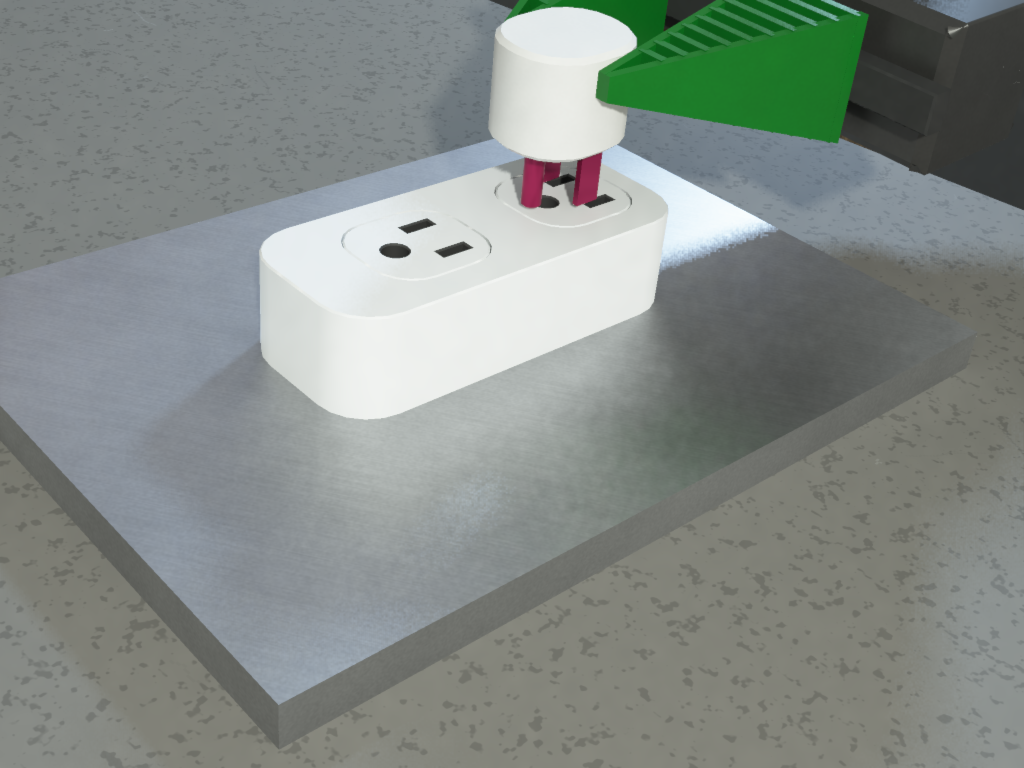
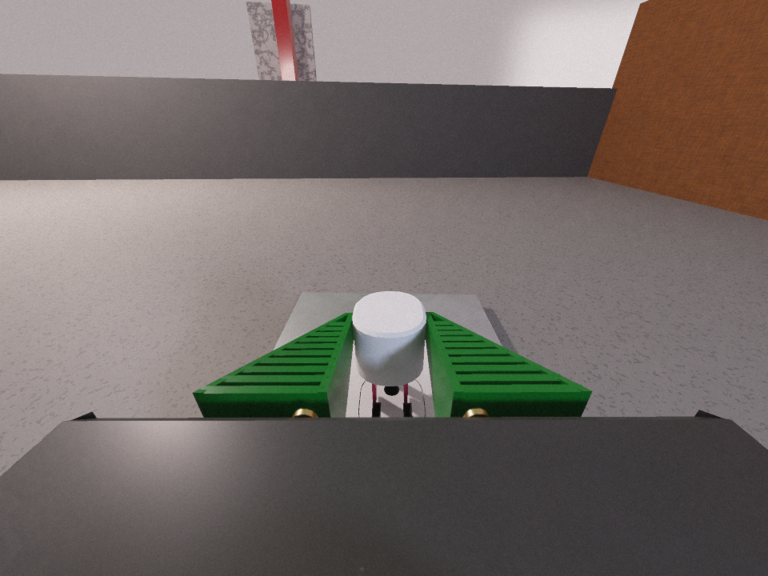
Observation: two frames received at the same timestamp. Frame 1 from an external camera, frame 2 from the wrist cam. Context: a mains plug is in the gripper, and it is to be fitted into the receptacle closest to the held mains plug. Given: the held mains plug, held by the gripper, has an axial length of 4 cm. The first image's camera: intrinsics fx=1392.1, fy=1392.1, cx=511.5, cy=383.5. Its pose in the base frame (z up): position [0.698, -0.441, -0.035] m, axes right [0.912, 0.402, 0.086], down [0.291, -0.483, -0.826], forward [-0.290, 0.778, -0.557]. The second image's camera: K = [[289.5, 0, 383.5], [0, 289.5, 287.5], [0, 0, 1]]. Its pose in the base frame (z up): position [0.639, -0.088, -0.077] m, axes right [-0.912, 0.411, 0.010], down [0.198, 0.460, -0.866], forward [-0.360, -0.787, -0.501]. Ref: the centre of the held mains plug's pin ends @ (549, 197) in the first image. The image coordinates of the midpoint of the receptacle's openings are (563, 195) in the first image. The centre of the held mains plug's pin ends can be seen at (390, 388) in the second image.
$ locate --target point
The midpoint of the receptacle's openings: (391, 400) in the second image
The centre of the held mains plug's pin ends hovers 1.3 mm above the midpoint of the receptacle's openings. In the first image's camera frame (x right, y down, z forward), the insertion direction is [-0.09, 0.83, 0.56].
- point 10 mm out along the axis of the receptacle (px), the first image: (568, 156)
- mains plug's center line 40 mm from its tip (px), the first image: (566, 32)
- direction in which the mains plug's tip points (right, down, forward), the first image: [-0.08, 0.80, 0.59]
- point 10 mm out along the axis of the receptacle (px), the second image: (392, 384)
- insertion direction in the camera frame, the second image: [-0.01, 0.87, 0.50]
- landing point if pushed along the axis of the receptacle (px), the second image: (389, 390)
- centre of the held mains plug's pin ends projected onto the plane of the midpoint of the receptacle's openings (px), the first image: (548, 202)

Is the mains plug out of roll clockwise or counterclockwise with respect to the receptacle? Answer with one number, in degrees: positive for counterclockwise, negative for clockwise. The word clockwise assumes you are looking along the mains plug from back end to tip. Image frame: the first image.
0.0

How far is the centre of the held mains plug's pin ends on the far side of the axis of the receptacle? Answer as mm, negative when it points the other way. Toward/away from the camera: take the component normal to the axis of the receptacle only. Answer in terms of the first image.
-4.4

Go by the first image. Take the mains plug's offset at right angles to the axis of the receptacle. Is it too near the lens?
Yes

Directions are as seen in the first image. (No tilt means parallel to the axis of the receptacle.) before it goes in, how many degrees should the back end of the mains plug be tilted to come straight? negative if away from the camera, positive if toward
-2.7°

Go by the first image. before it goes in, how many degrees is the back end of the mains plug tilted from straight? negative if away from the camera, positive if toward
+2.7°

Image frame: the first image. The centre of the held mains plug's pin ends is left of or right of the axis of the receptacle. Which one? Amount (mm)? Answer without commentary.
left, 3.2 mm

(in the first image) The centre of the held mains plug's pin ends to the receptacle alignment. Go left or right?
right
